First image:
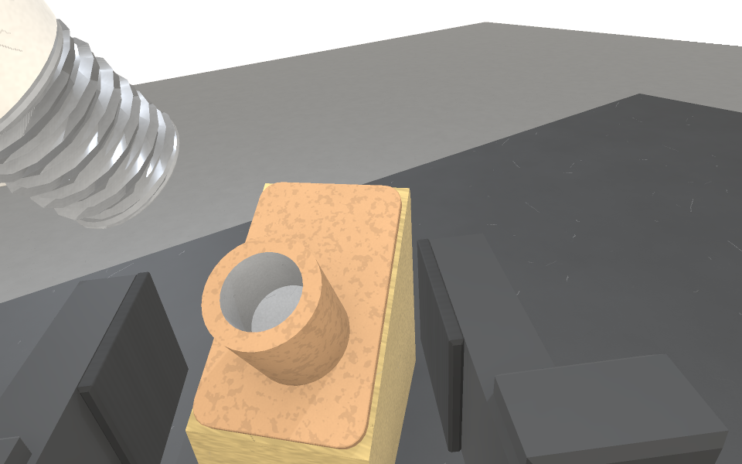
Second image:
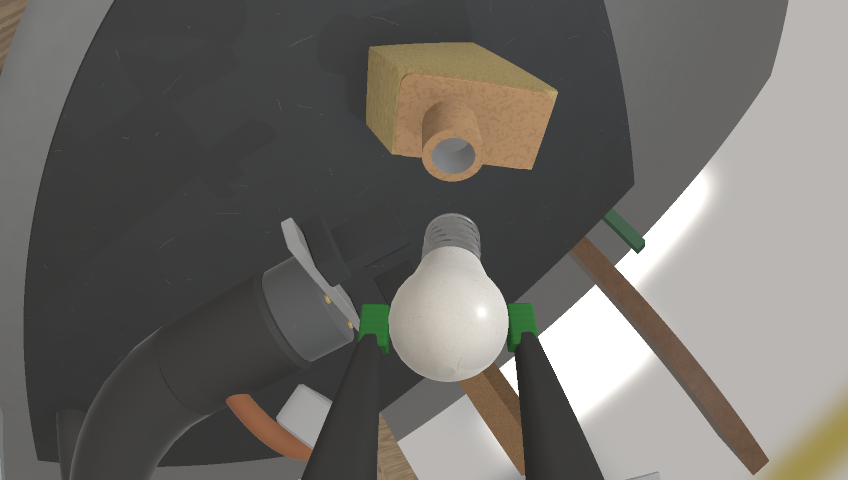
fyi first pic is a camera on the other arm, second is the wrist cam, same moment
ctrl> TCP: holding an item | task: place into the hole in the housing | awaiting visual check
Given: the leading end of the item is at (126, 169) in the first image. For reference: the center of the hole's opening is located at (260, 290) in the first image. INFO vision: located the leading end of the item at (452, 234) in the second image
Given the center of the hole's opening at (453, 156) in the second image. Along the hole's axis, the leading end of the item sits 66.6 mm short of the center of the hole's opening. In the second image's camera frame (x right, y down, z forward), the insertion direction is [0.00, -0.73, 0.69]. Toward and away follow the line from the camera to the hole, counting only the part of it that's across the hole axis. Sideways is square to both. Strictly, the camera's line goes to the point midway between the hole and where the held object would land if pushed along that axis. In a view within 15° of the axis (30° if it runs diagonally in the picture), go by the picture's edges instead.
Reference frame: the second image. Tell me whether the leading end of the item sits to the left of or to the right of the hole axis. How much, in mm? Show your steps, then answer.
Leading end at (452, 234), hole at (453, 156)
Gap along the axis ≈ 66.6 mm
Pushed straight in, it lands at (445, 156)
Its miss has a component of 7.6 px to the left
Scale that way ≈ 1.65 px/mm
Offset = 7.6 / 1.65 = 4.6 mm
Answer: left, 4.6 mm
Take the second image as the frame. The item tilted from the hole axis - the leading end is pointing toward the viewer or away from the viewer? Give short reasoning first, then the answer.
Leading end at (452, 234)
50 mm back along its center line: (448, 314)
If it were straight, that would be at (458, 328)
The difference has a component of 12.5 px toward the viewer
At about 1.35 px/mm, that's 12.5 / 1.35 = 9.3 mm
Its rear end leans asin(9.3 / 50) = 11° that way, so its leading end points away from the viewer
Answer: away
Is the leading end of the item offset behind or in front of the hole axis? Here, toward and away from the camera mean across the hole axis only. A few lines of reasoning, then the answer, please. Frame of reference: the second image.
The second image: leading end at (452, 234), hole at (453, 156)
The first image: leading end at (126, 169), hole at (260, 290)
Let g be the gap along the axis, d the offset away from the second image's camera, and s the offset to the right in the second image
s ≈ -4.6 mm
In the second image it looks 36.2 mm out along the axis: 0.55 g + 0.83 d + 0.02 s = 36.2
In the first image it looks 33.4 mm out along the axis: 0.54 g - 0.52 d + 0.66 s = 33.4
Solving: g = 66.9 mm, d = -0.6 mm
Answer: in front
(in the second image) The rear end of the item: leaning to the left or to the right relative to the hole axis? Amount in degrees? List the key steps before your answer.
Leading end at (452, 234)
50 mm back along its center line: (448, 314)
If it were straight, that would be at (458, 328)
The difference has a component of 8.3 px to the left
At about 2.68 px/mm, that's 8.3 / 2.68 = 3.1 mm
Its rear end leans asin(3.1 / 50) = 4° that way, so its leading end points to the right
Answer: left, 4°
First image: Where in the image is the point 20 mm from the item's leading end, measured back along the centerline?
(24, 101)
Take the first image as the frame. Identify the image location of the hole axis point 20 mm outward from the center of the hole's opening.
(234, 260)
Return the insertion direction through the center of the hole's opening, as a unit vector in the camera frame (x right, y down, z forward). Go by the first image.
[0.17, 0.50, 0.85]
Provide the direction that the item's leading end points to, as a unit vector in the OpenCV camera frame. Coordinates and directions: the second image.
[0.08, -0.59, 0.80]
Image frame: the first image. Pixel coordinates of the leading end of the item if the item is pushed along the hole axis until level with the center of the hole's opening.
(257, 304)
